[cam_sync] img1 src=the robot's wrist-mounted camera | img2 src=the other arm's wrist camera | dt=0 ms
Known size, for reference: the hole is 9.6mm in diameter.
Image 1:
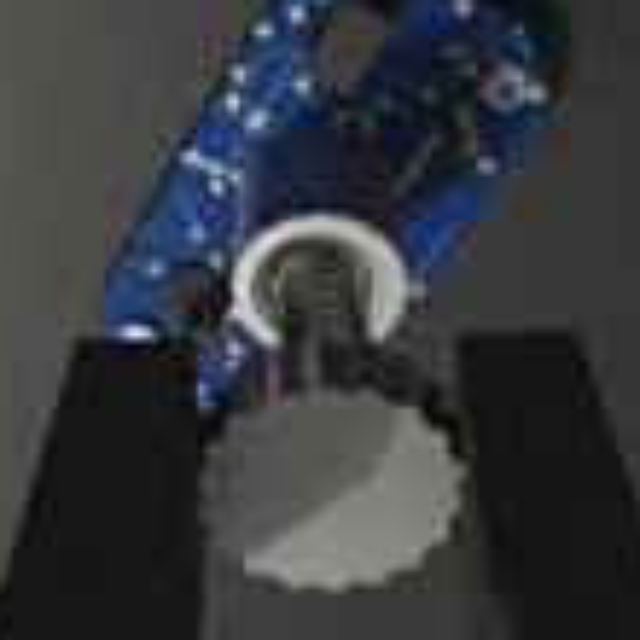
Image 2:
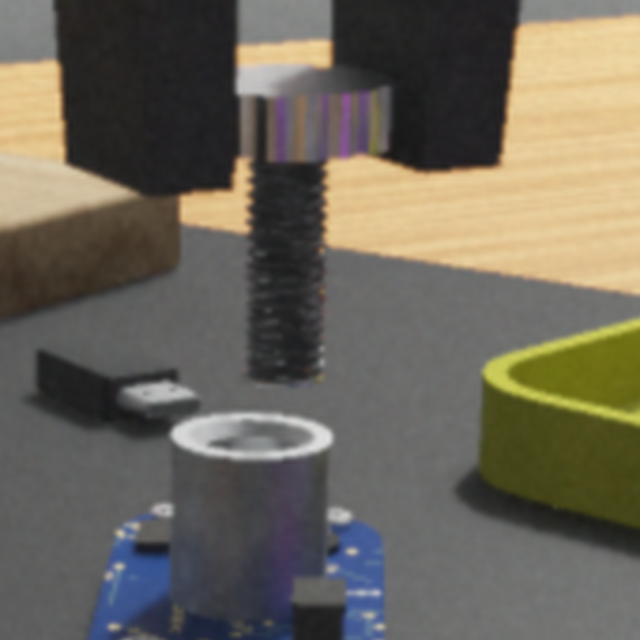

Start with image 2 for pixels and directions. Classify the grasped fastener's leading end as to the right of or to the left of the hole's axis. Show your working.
Tip at (282, 378), hole at (251, 435)
Gap along the axis ≈ 7.2 mm
Pushed straight in, it lands at (280, 452)
Its miss has a component of 28.7 px right
Scale that way ≈ 10.45 px/mm
Offset = 28.7 / 10.45 = 2.7 mm
Answer: right
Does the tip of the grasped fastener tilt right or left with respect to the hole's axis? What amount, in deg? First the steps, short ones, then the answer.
Tip at (282, 378)
20 mm back along its center line: (287, 165)
If it were straight, that would be at (288, 165)
The difference has a component of 1.2 px left
At about 10.95 px/mm, that's 1.2 / 10.95 = 0.1 mm
Its back end leans asin(0.1 / 20) = 0° that way
Answer: 0°
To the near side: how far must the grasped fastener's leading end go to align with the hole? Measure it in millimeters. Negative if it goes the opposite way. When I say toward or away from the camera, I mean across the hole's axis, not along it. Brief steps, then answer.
Image 2: tip at (282, 378), hole at (251, 435)
Image 1: tip at (324, 275), hole at (319, 290)
Let g be the gap along the axis, d the offset away from image 2's camera, and s the offset to the right in image 2
s ≈ 2.7 mm
In image 2 it looks 5.4 mm out along the axis: 0.96 g + 0.27 d = 5.4
In image 1 it looks -1.2 mm out along the axis: 0.56 g + 0.73 d - 0.4 s = -1.2
Solving: g = 7.2 mm, d = -5.7 mm
Answer: -5.7
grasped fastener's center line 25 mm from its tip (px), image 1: (328, 468)
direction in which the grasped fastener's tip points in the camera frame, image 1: [0.00, -0.62, 0.78]
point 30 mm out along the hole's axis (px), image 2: (260, 123)
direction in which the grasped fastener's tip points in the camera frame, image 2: [0.00, 0.93, 0.37]
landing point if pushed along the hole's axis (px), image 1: (323, 229)
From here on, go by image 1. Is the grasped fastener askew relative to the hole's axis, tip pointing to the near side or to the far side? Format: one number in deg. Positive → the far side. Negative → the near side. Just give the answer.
0
